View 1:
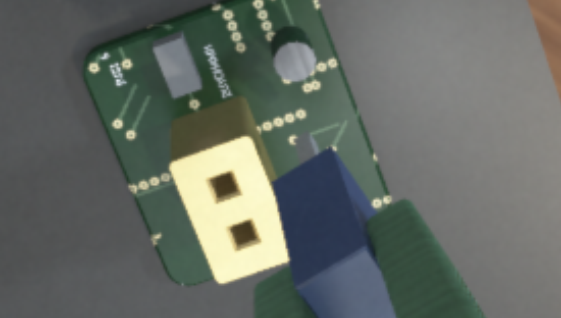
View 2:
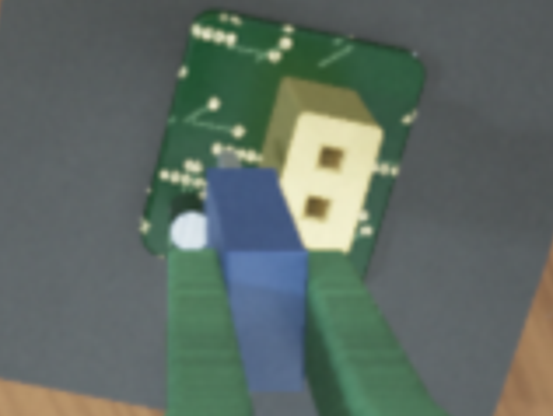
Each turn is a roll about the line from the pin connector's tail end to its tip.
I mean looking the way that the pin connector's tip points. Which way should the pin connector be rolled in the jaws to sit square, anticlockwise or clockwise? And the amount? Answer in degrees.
0.0°
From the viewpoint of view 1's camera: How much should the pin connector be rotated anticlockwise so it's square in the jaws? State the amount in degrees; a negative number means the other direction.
0.0
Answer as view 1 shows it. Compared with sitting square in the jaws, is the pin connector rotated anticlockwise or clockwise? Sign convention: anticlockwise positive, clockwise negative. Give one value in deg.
0.0
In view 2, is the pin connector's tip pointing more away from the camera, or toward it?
away
